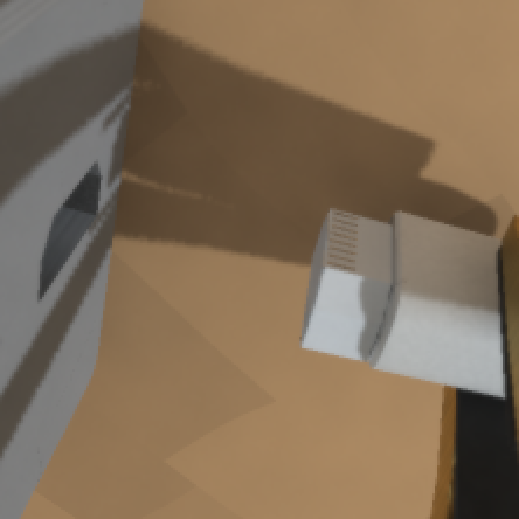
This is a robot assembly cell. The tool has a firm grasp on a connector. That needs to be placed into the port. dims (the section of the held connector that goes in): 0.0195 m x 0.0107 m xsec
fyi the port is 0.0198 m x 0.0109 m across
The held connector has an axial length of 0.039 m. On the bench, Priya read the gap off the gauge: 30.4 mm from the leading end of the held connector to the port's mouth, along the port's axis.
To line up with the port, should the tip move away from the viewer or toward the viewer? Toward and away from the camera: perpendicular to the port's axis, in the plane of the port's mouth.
away
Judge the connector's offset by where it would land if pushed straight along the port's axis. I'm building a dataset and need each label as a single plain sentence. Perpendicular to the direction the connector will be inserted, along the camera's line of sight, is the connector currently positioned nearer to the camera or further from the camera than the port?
It is positioned nearer to the camera.
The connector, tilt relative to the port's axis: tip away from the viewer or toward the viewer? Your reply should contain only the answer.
toward
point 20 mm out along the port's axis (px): (232,265)
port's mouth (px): (73,222)
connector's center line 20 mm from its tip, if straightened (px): (458,307)
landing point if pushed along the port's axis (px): (73,201)
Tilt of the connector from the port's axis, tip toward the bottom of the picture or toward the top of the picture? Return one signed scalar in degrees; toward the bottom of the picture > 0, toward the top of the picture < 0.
1
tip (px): (316,268)
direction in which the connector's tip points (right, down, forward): [-0.94, -0.24, -0.24]
